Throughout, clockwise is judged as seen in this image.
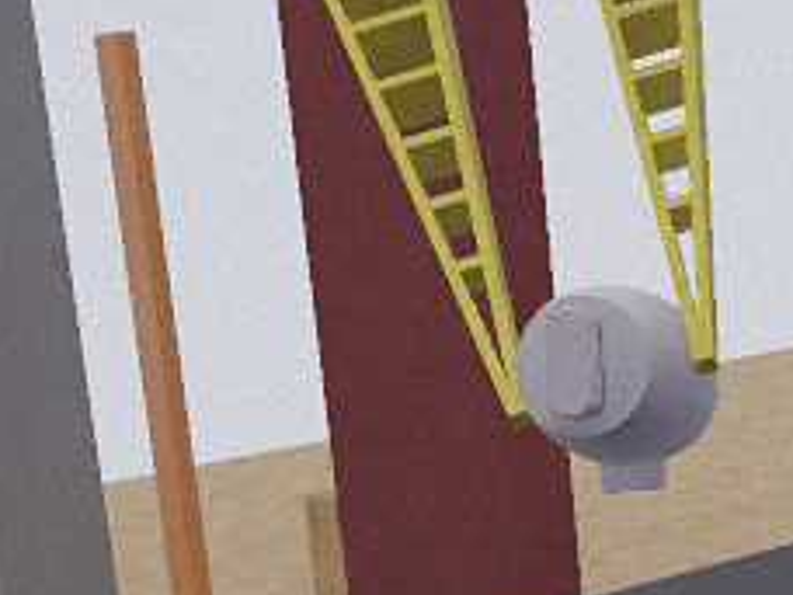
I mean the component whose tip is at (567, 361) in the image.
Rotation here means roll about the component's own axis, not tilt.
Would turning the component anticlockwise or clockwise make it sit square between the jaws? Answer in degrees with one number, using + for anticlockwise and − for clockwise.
+13
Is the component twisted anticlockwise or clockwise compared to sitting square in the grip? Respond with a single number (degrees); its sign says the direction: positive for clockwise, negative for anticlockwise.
+13
